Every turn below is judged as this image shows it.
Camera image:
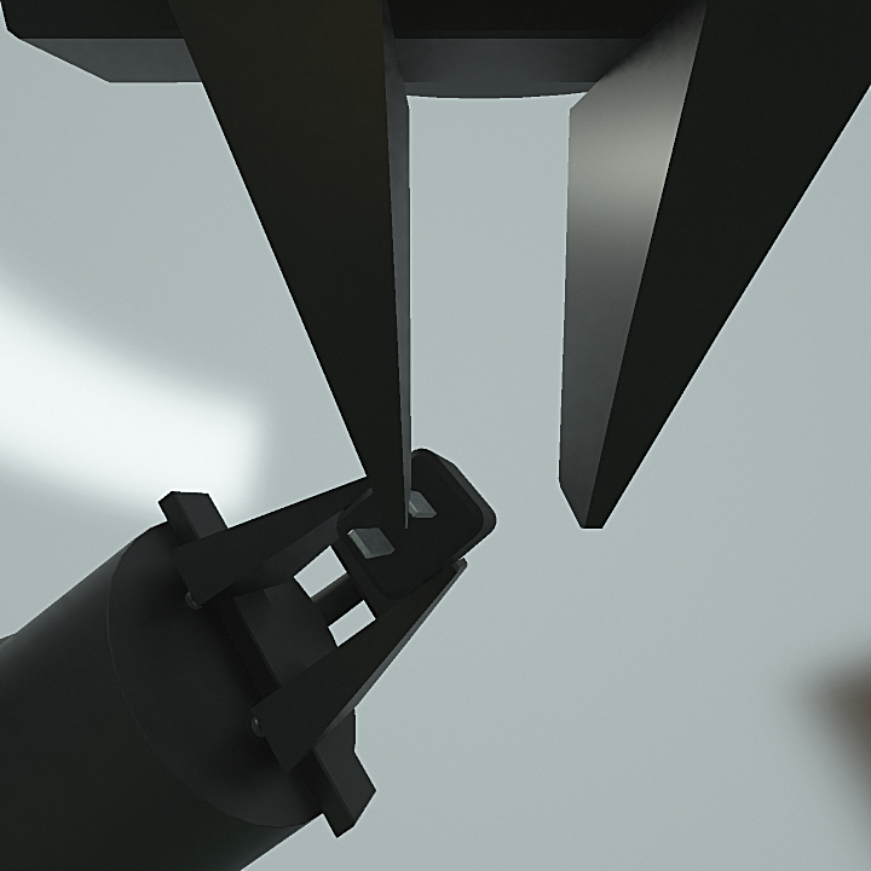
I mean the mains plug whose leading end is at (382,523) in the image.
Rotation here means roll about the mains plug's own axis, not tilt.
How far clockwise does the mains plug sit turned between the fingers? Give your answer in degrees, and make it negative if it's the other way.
-4.2

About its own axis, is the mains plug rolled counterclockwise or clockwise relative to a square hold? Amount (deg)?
counterclockwise, 4.2°
